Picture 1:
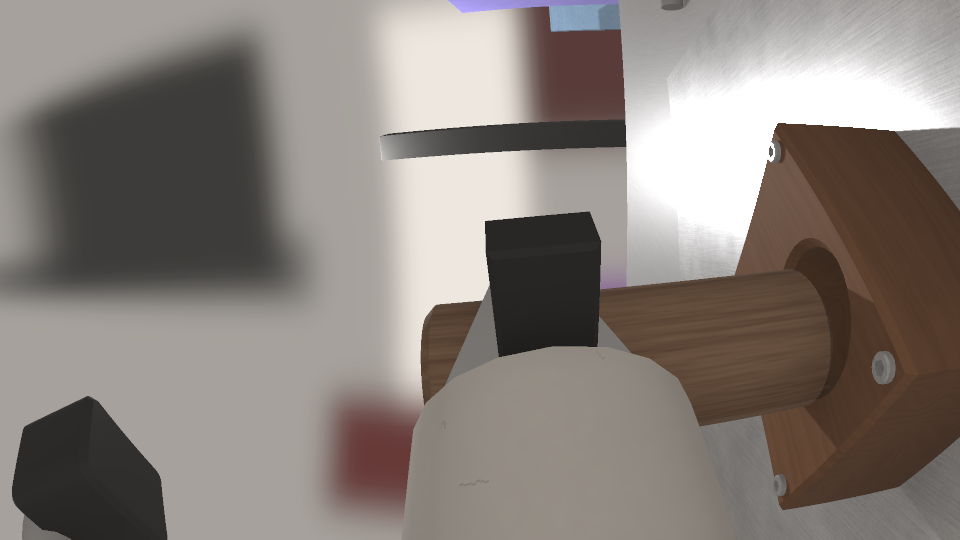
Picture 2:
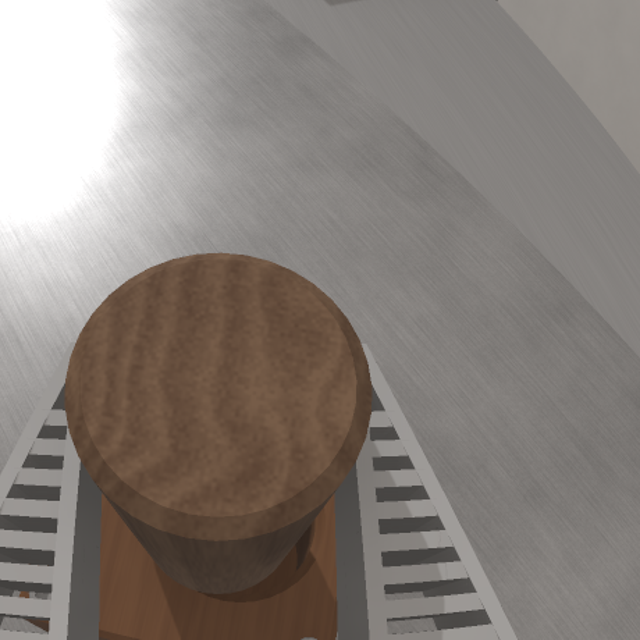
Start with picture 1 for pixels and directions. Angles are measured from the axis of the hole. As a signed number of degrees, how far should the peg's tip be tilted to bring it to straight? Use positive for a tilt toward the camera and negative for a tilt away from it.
+4°
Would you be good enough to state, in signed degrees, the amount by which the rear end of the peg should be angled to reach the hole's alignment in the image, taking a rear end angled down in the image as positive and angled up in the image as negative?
-4°
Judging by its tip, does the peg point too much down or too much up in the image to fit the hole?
up
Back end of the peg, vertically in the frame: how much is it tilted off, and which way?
4°, down
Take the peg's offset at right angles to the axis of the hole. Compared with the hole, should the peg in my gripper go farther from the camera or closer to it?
It should go closer to the camera.
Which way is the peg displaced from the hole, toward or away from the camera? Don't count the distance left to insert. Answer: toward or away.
away
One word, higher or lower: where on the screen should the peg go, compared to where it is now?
higher
